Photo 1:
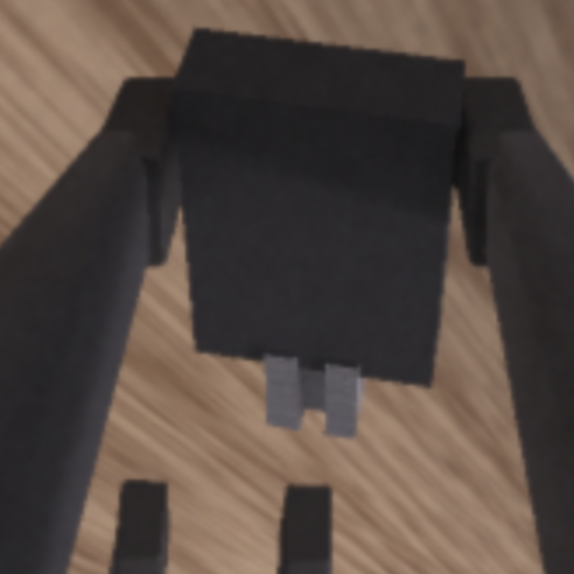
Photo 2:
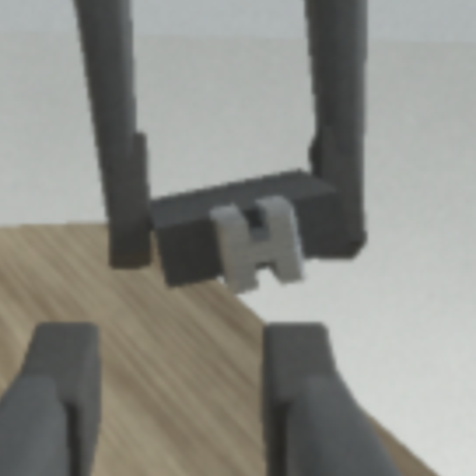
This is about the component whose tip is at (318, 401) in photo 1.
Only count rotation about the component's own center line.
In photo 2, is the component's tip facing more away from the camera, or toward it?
Toward
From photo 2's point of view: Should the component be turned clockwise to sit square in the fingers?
Yes
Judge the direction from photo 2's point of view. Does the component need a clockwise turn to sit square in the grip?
Yes
